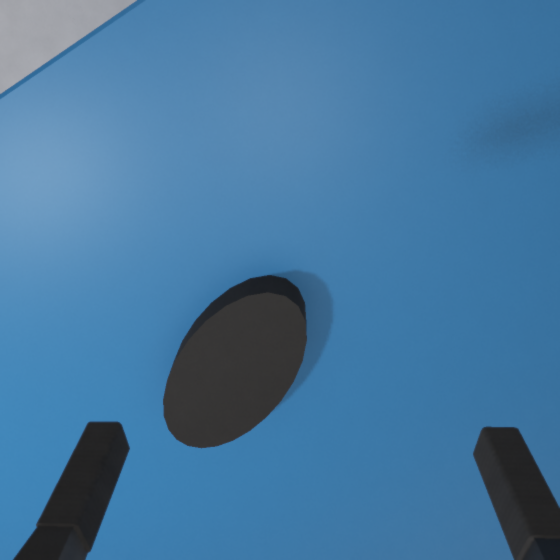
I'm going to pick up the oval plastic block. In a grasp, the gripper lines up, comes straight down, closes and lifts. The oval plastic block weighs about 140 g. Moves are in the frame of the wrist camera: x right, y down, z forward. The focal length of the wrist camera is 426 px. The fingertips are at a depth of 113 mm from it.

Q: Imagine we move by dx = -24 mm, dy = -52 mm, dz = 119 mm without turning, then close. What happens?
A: The fingers miss it, and close on air.

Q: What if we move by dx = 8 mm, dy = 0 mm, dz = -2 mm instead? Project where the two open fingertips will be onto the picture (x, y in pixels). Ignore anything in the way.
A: (154, 438) and (511, 444)

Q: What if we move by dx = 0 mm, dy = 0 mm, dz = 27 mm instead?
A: (155, 407) and (437, 410)

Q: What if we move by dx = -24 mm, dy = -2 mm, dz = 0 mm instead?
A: (40, 427) and (386, 432)
